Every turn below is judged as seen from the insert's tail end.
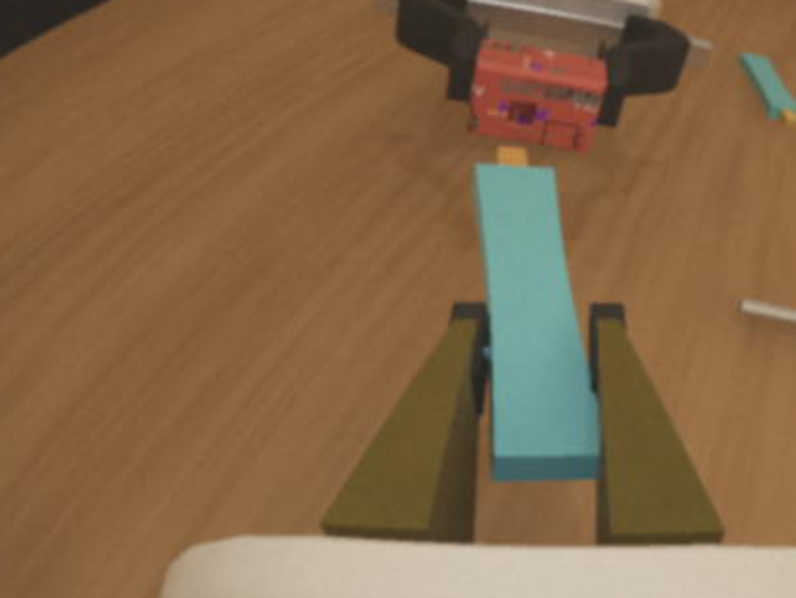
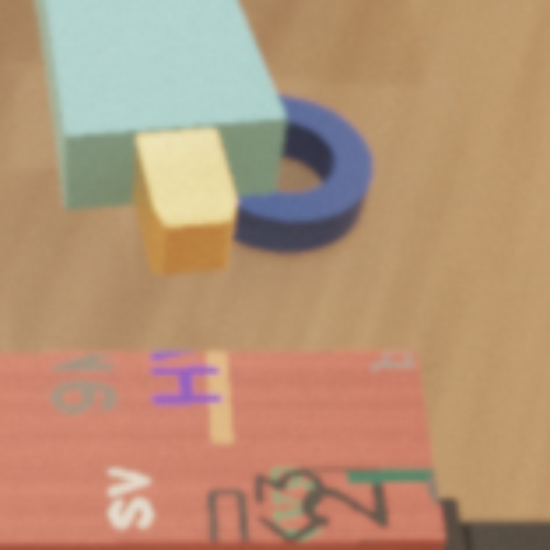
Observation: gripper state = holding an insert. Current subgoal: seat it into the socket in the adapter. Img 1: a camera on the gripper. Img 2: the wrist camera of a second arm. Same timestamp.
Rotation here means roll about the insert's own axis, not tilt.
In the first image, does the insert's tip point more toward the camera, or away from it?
Away
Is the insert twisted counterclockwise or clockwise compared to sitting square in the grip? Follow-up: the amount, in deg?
10° clockwise
